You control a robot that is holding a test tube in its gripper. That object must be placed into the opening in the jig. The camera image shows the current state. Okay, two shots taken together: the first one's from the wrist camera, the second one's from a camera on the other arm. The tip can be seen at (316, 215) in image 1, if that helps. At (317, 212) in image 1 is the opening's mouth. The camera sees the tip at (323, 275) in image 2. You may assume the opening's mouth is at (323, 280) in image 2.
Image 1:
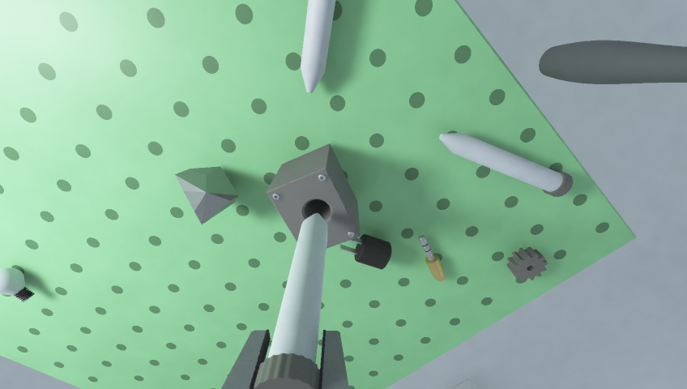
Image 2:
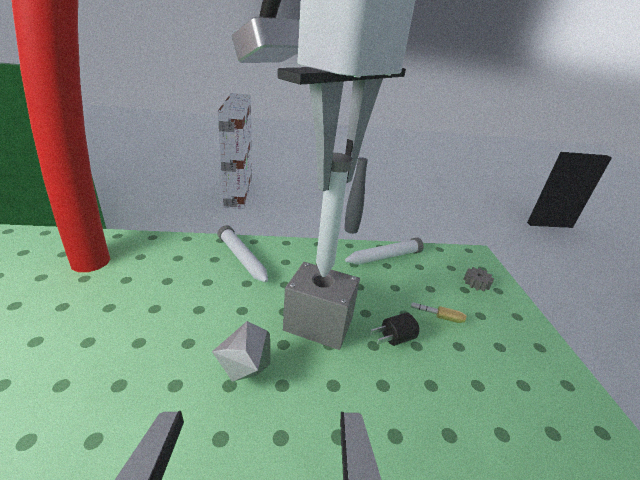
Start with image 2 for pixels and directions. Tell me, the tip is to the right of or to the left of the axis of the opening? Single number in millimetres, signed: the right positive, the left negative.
-0.1

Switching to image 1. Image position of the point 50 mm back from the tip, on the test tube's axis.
(308, 262)

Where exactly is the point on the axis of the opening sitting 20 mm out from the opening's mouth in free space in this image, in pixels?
(314, 227)

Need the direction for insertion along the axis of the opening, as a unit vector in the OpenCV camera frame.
[0.00, -0.43, 0.90]

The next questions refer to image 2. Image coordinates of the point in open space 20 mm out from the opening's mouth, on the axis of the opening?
(325, 263)

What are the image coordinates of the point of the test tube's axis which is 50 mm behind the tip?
(329, 231)

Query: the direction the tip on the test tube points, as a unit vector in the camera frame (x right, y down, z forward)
[-0.09, 0.84, 0.54]

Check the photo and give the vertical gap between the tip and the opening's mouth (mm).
5.3 mm

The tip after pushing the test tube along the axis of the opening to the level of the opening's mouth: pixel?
(323, 279)

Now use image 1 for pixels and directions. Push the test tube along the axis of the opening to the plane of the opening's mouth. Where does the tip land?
(317, 211)
